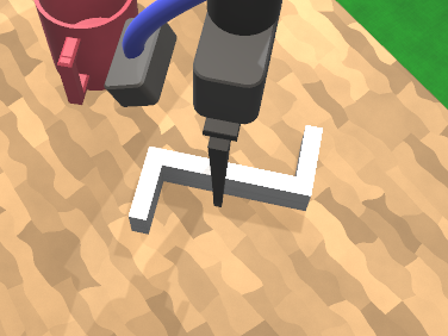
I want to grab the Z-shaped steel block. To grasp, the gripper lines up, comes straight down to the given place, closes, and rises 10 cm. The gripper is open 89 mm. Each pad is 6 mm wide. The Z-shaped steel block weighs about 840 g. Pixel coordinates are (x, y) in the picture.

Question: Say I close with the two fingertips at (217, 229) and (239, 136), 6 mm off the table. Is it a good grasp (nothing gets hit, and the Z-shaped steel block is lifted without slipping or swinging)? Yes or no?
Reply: Yes
